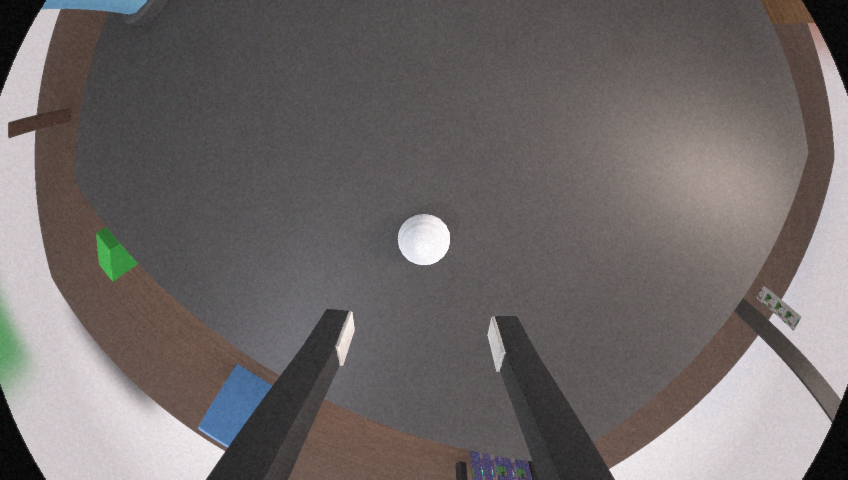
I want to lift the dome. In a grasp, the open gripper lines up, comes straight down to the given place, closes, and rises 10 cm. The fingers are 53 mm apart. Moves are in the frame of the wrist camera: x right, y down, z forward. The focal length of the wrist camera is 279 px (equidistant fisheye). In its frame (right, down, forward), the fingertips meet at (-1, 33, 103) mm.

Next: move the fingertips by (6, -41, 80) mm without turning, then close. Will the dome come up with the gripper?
No

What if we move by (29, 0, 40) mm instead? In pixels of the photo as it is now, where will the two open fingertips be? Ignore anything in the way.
(427, 299) and (523, 300)
